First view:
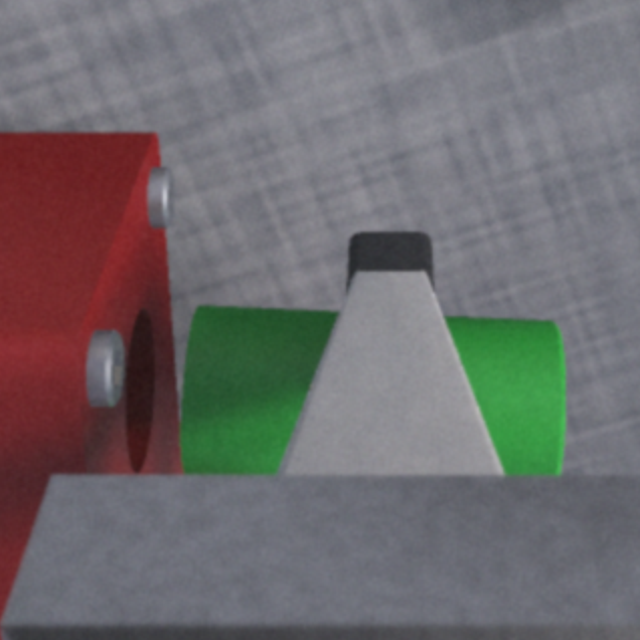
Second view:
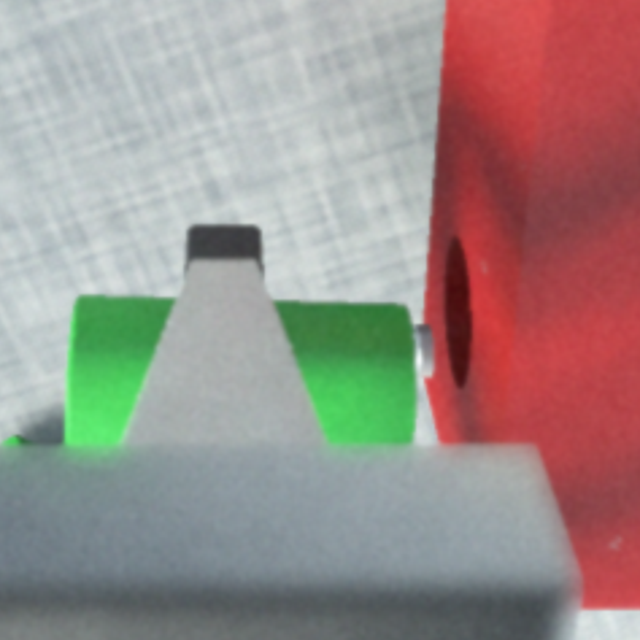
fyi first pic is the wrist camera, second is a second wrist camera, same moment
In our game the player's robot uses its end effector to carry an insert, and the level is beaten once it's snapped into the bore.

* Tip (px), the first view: (193, 390)
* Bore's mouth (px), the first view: (141, 389)
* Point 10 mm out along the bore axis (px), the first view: (249, 389)
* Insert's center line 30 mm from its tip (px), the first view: (537, 405)
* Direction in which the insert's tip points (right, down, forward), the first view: [-1.00, -0.04, 0.00]
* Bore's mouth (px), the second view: (457, 311)
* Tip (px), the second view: (403, 381)
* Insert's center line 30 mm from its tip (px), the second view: (89, 373)
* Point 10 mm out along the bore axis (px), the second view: (355, 311)
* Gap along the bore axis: 5.8 mm
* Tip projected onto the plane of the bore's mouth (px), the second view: (464, 381)
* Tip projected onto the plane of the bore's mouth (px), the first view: (126, 390)
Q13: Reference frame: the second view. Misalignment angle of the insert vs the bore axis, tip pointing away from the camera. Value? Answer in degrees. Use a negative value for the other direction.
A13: +2.1
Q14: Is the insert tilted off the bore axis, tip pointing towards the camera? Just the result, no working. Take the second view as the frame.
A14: No
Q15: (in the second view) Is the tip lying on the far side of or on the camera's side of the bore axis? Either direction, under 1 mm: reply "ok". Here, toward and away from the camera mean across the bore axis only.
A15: Camera's side
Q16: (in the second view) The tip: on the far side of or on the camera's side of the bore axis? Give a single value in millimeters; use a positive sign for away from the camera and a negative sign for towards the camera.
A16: -2.4
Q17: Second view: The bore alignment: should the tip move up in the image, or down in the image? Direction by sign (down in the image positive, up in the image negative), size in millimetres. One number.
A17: -6.6
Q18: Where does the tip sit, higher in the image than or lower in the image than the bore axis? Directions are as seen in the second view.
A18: Lower
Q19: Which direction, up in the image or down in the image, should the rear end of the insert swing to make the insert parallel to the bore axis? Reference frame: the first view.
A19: Up
